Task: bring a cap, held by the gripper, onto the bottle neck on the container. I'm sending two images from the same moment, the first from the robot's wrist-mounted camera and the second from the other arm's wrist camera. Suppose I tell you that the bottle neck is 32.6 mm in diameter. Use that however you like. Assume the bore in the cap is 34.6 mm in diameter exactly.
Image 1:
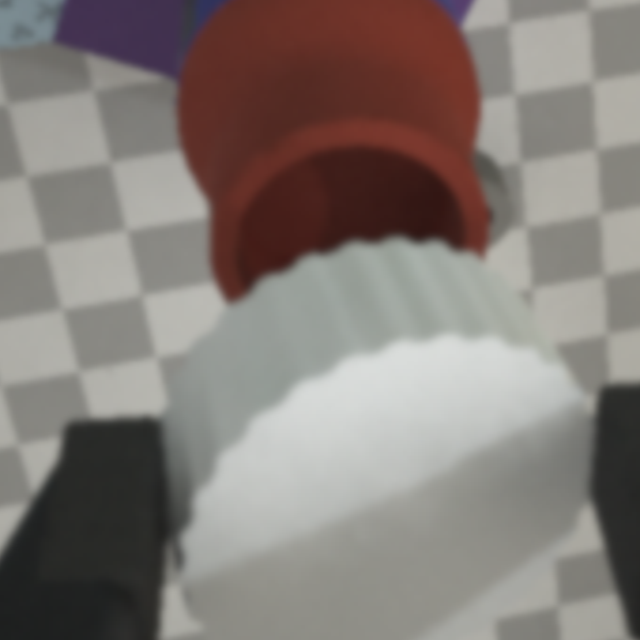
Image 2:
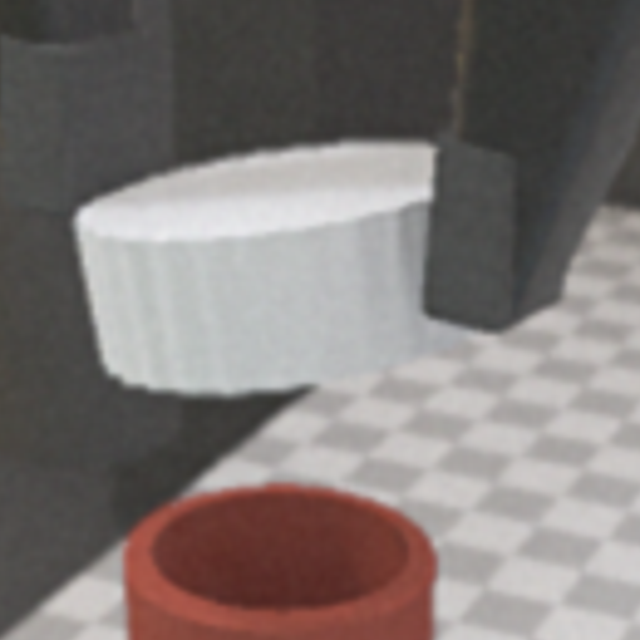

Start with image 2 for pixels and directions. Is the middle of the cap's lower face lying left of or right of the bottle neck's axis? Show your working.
Leading end at [302, 330], bottle neck at [280, 548]
Gap along the axis ≈ 23.8 mm
Pushed straight on, it lands at [302, 548]
Its miss has a component of 21.5 px right
Scale that way ≈ 9.68 px/mm
Offset = 21.5 / 9.68 = 2.2 mm
=> right
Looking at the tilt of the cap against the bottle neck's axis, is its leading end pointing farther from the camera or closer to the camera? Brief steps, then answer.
Leading end at [302, 330]
10 mm back along its center line: [286, 226]
If it were straight, that would be at [302, 228]
The difference has a component of 3.7 px farther from the camera
At about 3.39 px/mm, that's 3.7 / 3.39 = 1.1 mm
Its tail end leans asin(1.1 / 10) = 6° that way, so its leading end points closer to the camera
=> closer
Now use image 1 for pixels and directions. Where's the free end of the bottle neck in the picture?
[351, 246]
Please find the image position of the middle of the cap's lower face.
[356, 406]
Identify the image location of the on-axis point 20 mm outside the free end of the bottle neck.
[370, 367]
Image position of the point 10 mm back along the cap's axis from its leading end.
[387, 485]
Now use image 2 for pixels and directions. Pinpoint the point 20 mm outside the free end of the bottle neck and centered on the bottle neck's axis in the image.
[279, 366]
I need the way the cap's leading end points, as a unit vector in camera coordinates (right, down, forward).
[0.12, 0.89, 0.44]
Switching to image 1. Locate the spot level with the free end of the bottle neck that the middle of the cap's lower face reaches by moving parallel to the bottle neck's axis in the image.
[335, 256]
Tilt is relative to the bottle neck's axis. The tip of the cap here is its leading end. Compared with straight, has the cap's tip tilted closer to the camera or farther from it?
Closer to the camera.
